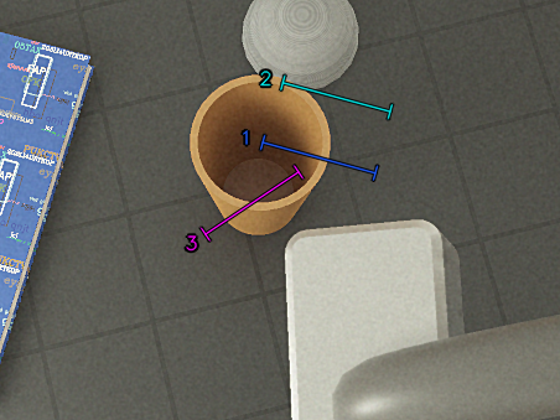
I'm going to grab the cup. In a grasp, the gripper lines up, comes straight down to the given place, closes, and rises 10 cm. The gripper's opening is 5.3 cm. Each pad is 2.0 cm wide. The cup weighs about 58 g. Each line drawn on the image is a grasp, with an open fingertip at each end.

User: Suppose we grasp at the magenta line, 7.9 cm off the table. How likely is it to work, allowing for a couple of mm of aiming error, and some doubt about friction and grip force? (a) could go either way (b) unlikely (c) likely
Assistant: b
